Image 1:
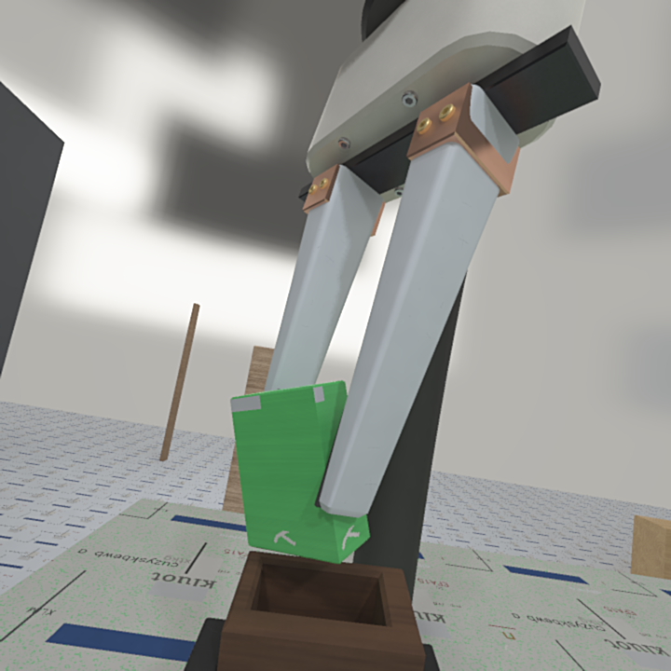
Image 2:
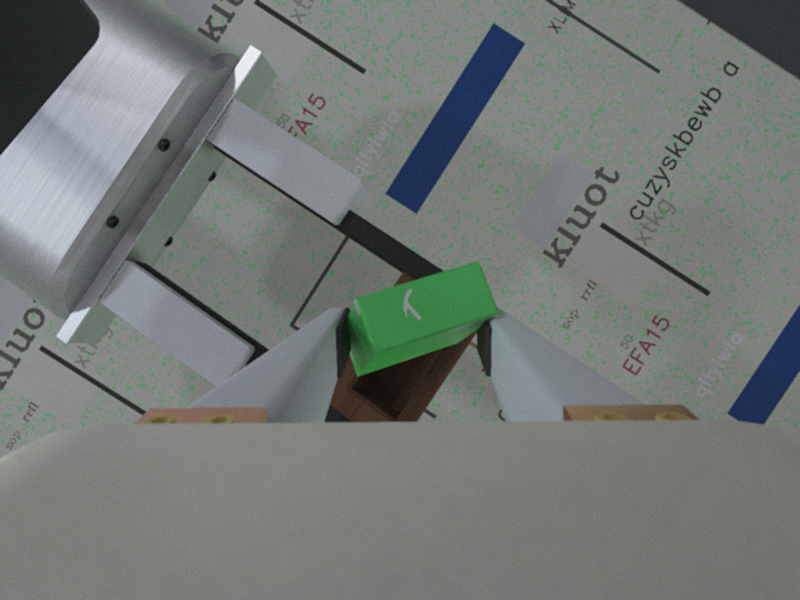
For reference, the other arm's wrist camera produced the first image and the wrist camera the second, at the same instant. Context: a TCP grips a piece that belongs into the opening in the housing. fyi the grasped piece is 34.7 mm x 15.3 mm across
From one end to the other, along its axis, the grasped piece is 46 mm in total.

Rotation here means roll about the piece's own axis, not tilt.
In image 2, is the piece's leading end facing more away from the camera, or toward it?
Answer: Away
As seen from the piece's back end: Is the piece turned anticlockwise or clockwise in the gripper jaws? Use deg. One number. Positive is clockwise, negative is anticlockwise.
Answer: -19.3
